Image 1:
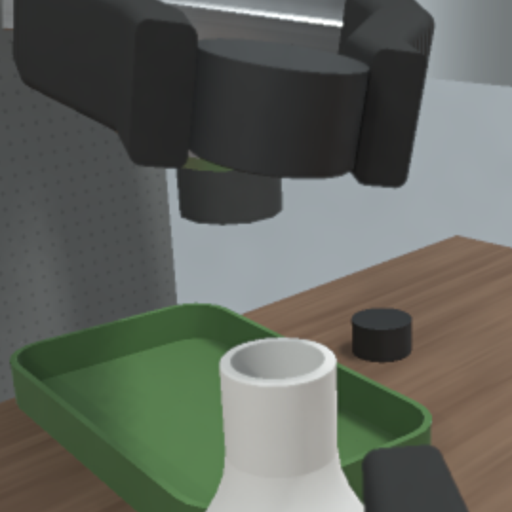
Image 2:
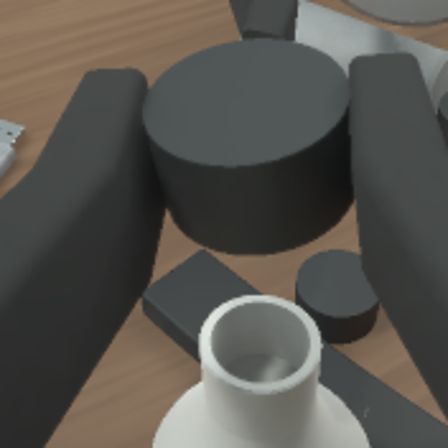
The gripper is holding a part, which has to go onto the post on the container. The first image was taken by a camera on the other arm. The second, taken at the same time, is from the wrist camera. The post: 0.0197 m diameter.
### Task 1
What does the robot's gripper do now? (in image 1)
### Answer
Swing the part's upper end 9 degrees left, pivoting on its lower end. Move the part 1.7 mm away from the camera. Then push it straight on.
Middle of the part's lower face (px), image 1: (270, 155)
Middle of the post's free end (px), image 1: (277, 359)
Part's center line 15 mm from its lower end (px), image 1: (283, 55)
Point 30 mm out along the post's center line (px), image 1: (270, 184)
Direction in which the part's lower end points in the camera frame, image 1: [-0.14, 0.90, 0.41]
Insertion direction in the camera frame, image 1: [0.02, 0.92, 0.40]
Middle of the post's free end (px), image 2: (260, 341)
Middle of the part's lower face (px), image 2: (261, 186)
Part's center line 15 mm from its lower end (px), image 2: (245, 96)
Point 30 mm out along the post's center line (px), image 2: (260, 220)
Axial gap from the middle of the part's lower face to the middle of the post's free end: 34.9 mm
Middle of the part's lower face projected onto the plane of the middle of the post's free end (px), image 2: (260, 332)
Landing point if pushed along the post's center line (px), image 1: (279, 363)
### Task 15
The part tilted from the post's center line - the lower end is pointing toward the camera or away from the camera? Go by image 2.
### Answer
Toward
